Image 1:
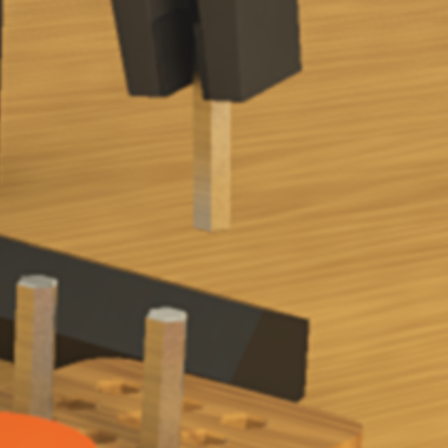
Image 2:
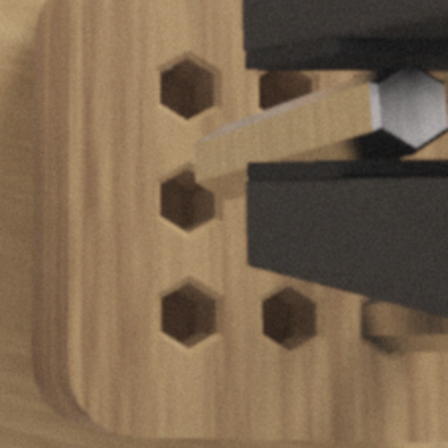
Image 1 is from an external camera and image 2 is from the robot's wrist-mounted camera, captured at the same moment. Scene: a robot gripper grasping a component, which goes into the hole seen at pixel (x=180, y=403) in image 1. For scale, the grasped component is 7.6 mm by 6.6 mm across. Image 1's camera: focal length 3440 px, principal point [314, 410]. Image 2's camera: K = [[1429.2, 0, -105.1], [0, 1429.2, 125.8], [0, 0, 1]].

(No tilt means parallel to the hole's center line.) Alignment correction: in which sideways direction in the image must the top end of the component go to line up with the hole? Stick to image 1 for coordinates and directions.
Right
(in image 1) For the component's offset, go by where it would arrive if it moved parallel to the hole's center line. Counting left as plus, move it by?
4 mm
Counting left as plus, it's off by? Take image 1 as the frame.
-4 mm
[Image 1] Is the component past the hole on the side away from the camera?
Yes
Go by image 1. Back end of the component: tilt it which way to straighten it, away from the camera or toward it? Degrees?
Away from the camera, 4.8°
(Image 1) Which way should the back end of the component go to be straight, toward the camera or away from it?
Away from the camera, by 4.8°.
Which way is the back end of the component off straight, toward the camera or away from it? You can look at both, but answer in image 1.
Toward the camera, by 4.8°.
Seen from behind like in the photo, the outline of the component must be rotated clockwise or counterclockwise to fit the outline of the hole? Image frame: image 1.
clockwise
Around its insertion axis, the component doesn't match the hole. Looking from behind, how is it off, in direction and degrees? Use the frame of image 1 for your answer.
Counter-clockwise by 3.2°
